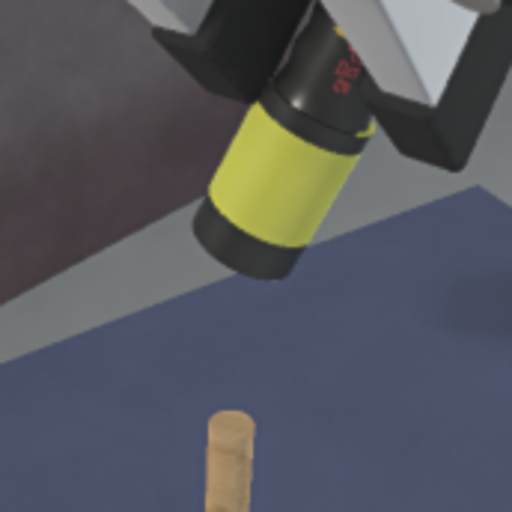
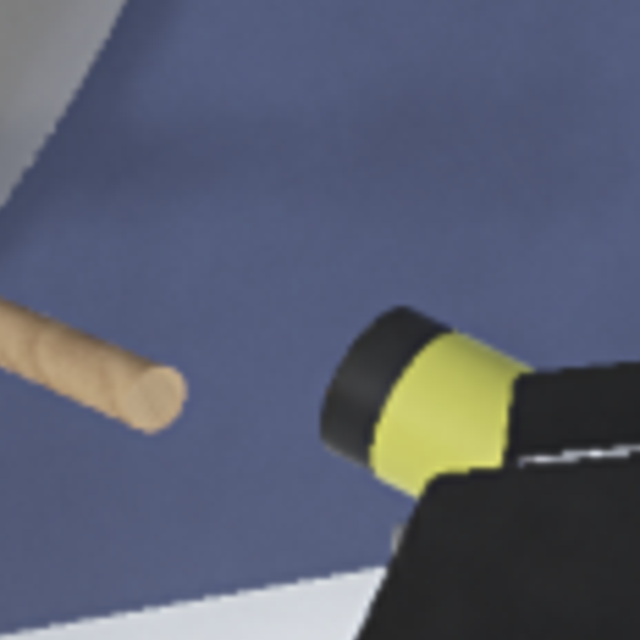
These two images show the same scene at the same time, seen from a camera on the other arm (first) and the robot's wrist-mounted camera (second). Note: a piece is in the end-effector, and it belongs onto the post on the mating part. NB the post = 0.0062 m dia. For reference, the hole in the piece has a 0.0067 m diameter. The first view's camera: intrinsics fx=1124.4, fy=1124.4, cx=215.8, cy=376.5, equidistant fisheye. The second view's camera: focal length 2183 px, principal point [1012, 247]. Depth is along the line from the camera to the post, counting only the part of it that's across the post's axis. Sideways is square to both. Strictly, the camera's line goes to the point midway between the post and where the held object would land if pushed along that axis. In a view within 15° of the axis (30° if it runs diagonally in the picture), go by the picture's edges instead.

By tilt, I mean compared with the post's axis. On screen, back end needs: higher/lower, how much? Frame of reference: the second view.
Higher, 4.6°

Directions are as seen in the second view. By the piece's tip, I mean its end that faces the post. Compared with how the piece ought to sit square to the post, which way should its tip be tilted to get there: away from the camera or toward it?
Away from the camera

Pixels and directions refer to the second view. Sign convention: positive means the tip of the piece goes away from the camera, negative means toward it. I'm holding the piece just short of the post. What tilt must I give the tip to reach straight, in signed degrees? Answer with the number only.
22.7

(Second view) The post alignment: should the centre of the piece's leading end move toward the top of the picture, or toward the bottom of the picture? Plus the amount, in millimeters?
9.1 mm down

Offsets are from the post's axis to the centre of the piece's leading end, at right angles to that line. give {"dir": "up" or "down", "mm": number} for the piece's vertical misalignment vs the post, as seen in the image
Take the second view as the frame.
{"dir": "up", "mm": 9.1}

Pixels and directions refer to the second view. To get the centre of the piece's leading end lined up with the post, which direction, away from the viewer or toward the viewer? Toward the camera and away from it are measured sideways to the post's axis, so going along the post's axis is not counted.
toward

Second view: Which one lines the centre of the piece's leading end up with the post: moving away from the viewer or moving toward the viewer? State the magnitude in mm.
2.0 mm toward
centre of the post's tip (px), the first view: [231, 424]
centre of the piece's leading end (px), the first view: [241, 246]
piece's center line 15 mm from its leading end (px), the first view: [293, 152]
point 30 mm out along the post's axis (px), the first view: [240, 228]
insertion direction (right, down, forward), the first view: [-0.03, 0.80, 0.59]
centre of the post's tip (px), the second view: [156, 398]
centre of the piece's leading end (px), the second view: [368, 378]
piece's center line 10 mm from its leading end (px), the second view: [462, 426]
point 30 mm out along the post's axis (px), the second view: [367, 491]
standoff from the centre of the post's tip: 22.3 mm
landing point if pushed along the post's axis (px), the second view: [214, 317]
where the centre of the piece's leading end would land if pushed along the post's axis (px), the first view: [235, 383]
